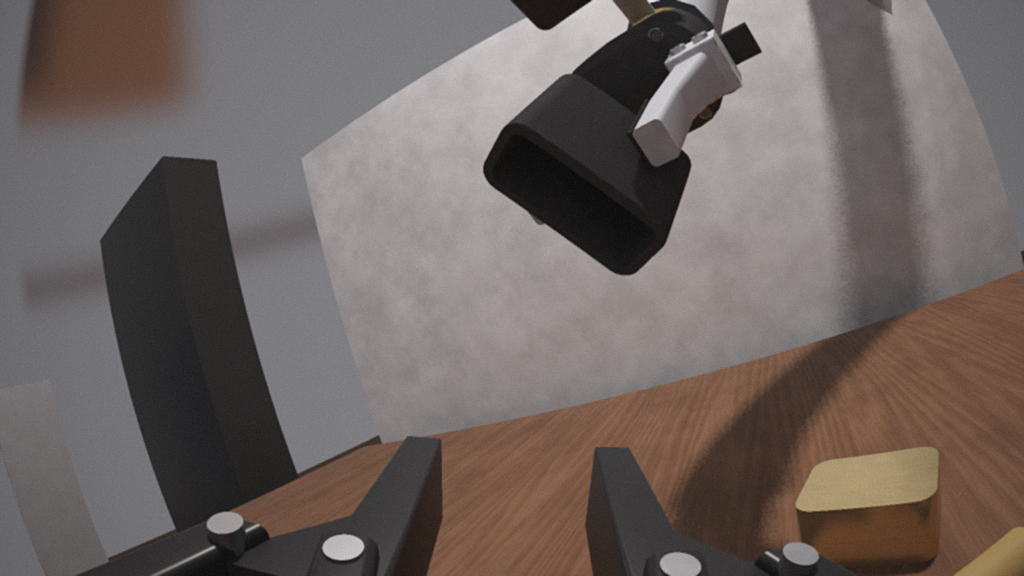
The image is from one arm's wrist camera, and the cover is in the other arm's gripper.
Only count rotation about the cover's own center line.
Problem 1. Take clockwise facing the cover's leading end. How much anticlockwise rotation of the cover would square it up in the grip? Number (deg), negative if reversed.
-22.4
